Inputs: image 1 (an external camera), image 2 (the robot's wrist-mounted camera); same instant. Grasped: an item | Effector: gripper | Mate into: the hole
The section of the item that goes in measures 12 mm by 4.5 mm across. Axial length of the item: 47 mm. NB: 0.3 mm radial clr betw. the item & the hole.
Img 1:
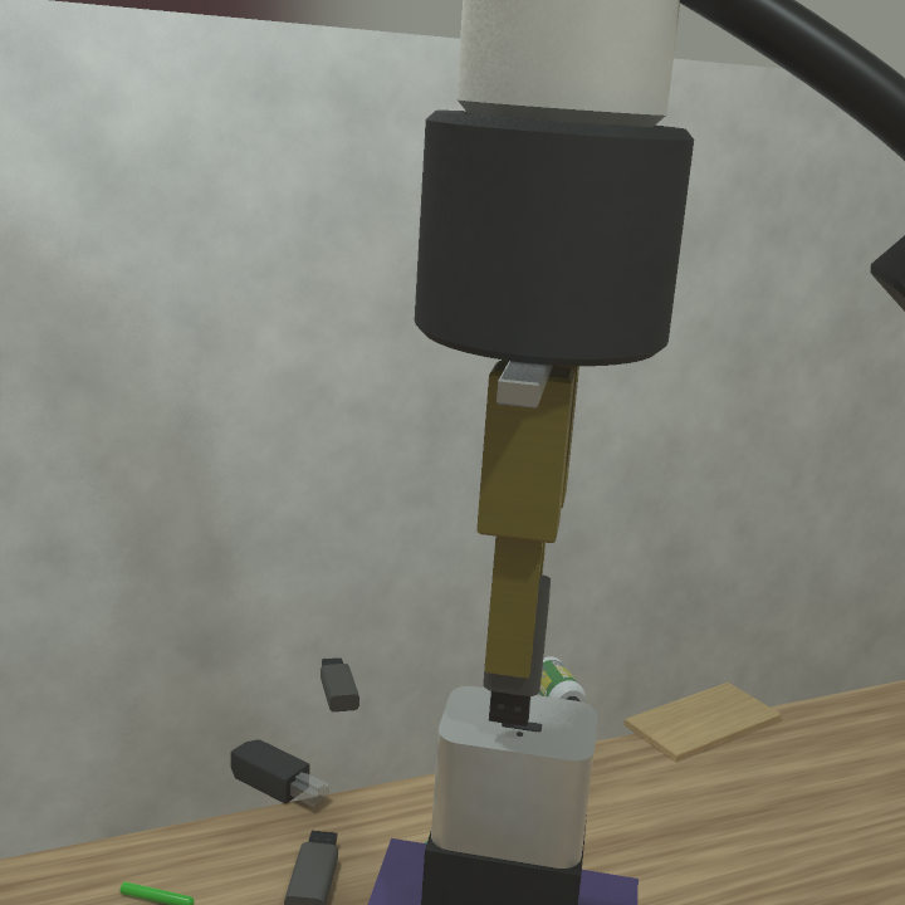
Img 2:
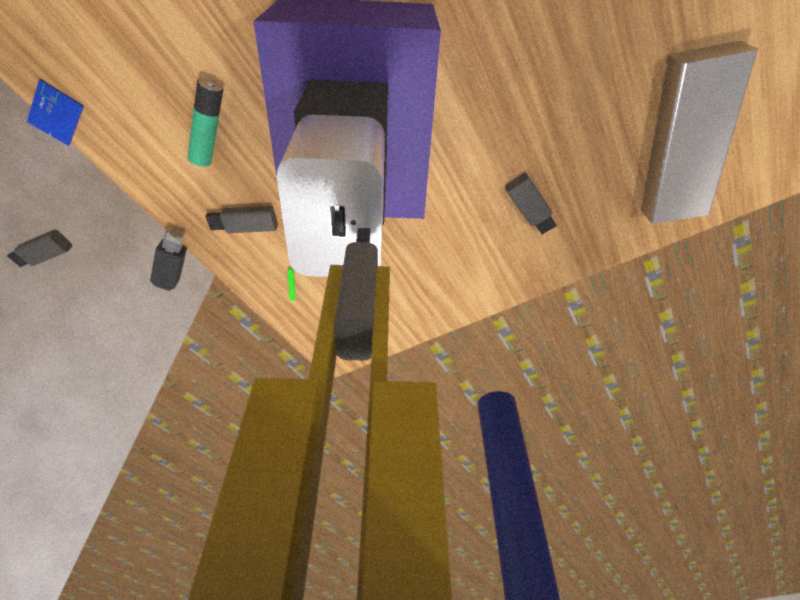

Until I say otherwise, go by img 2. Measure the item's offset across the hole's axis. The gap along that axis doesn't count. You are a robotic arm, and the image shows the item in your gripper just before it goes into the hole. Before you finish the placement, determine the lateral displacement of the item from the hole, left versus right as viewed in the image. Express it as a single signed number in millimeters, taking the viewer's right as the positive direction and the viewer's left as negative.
+10.0 mm

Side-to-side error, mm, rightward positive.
10.0 mm

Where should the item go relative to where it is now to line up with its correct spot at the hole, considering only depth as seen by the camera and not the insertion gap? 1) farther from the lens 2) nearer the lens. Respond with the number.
2
